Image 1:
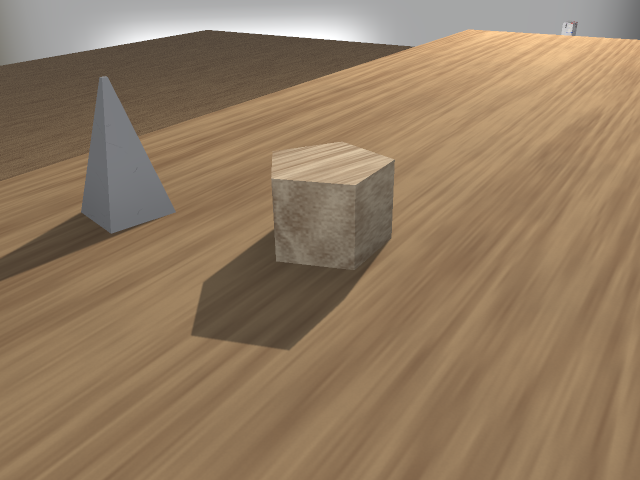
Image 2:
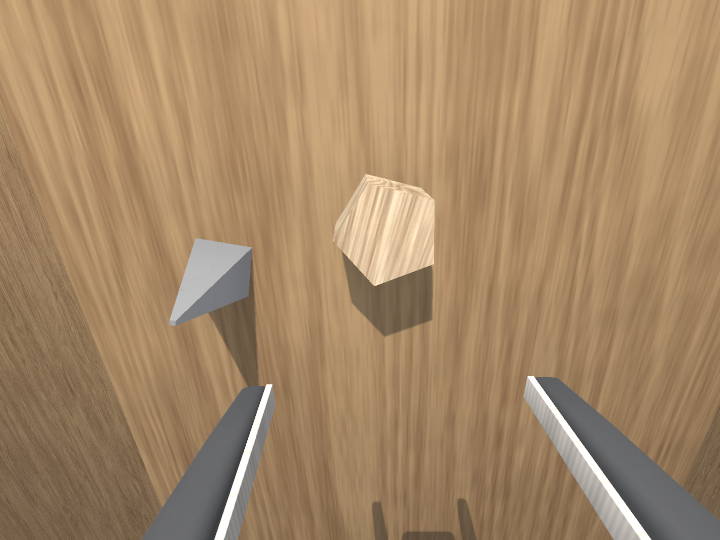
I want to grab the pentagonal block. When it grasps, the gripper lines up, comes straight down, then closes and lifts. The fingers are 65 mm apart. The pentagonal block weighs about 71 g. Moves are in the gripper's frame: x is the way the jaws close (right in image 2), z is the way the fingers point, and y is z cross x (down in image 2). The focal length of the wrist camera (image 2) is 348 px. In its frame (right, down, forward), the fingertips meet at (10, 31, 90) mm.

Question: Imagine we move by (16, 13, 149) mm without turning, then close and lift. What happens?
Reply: It's held firmly, and lifts cleanly.
